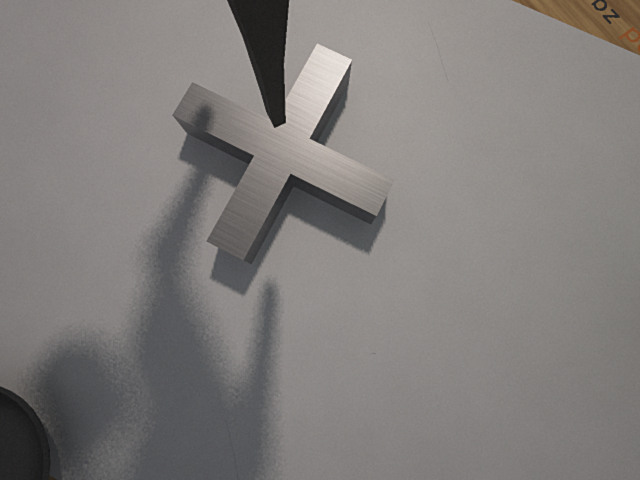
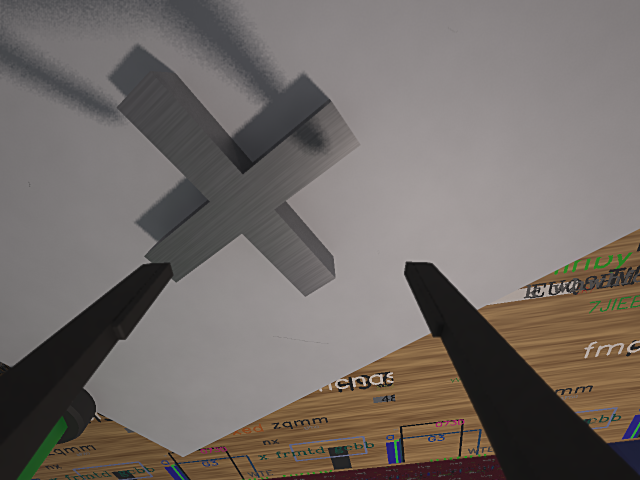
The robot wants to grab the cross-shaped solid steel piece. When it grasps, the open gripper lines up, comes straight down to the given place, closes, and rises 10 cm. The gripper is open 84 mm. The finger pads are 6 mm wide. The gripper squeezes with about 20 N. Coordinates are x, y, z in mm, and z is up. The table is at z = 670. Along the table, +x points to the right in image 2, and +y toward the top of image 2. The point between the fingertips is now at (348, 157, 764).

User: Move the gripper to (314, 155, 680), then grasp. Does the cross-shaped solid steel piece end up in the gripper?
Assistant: Yes.

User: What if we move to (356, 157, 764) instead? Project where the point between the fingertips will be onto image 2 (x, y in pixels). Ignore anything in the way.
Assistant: (308, 267)

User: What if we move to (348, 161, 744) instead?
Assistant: (292, 233)

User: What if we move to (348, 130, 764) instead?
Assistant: (292, 324)

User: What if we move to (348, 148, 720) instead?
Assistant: (296, 233)
